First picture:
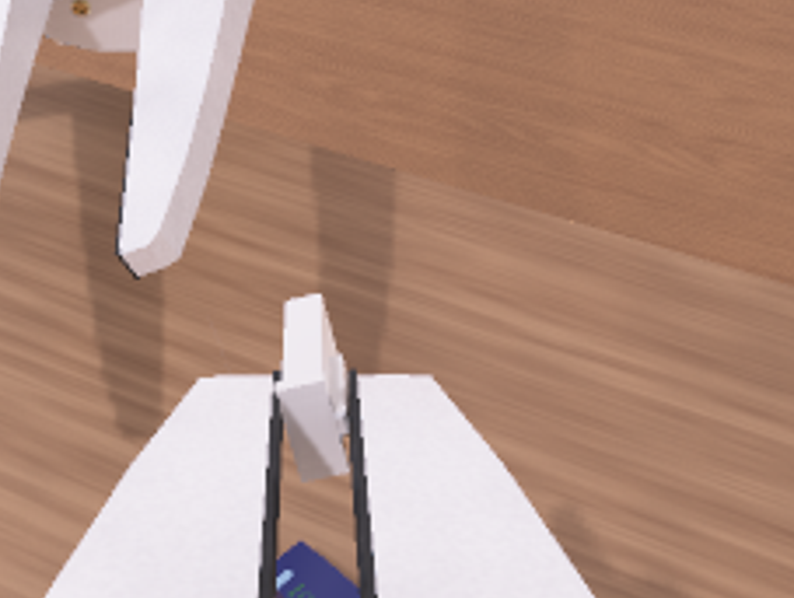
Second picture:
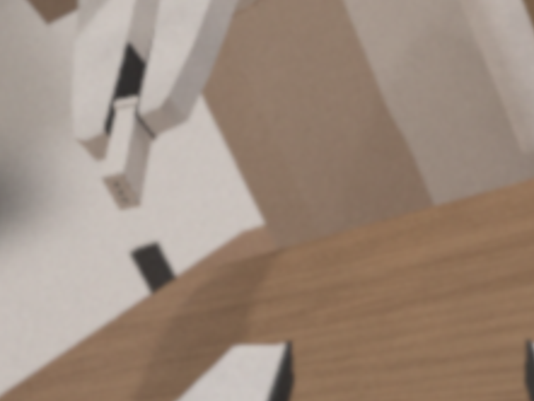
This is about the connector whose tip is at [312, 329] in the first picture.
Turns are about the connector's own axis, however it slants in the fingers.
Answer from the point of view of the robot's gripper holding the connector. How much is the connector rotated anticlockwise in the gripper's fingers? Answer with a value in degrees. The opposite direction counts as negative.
13.7
